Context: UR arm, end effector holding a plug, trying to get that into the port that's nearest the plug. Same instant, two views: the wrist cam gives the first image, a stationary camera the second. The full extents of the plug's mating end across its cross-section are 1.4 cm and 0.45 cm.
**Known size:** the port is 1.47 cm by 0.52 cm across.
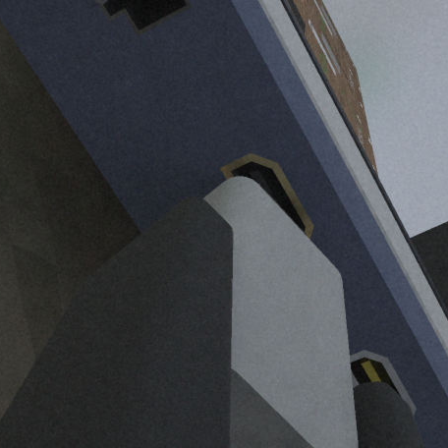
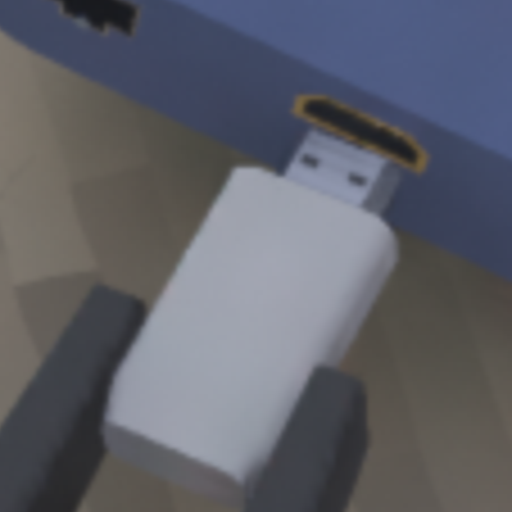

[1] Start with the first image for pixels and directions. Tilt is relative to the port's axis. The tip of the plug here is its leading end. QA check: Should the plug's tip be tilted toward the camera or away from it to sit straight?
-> The tip should be tilted 2° toward the camera.

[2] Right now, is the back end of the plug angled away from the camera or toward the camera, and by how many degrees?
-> Toward the camera, 2 degrees

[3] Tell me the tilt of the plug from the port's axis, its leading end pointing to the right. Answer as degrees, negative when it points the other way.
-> 1

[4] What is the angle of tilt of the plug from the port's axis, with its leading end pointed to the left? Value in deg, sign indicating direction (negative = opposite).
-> -1

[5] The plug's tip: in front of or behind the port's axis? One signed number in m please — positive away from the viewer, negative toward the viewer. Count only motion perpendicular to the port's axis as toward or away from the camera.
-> 0.0001

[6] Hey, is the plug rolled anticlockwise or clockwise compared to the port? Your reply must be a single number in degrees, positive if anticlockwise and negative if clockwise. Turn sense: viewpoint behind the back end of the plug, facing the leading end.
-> 13
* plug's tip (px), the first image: (270, 218)
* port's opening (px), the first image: (272, 206)
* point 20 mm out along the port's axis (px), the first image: (270, 281)
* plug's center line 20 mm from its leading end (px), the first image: (264, 292)
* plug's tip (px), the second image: (350, 153)
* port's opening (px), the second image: (362, 129)
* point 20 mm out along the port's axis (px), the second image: (295, 264)
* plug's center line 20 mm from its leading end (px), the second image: (275, 285)
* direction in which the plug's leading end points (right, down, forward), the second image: [0.51, -0.71, 0.49]
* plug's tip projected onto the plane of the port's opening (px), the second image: (361, 130)
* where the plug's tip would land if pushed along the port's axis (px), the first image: (271, 206)

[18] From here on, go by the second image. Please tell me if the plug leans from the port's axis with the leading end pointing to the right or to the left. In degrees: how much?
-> 3° right

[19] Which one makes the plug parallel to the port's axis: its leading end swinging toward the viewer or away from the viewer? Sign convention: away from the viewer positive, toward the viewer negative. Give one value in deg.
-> 0
